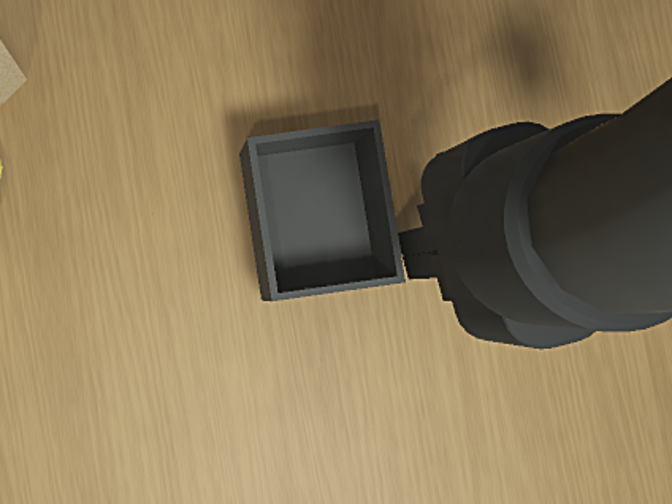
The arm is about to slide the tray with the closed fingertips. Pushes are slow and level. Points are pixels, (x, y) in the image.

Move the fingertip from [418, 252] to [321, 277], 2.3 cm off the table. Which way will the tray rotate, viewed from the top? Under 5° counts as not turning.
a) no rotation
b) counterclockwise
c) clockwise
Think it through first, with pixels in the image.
In the image, it goes mostly left.
The center of mass is at [315, 215].
The push's line passes below the center of mass.
Pushing left, below the center of mass, turns it clockwise.
Answer: c
